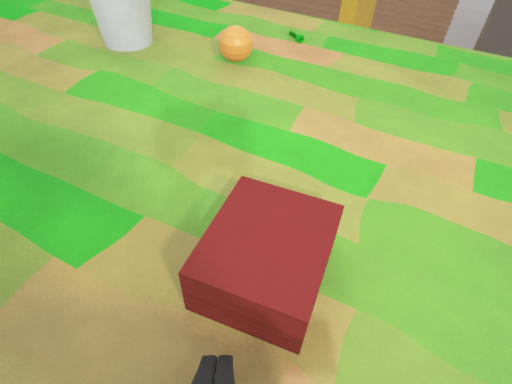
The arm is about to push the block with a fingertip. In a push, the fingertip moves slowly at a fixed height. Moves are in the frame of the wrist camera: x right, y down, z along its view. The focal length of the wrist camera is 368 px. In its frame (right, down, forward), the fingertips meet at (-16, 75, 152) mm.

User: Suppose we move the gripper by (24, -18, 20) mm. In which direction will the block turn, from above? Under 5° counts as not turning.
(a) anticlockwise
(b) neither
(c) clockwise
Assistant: a
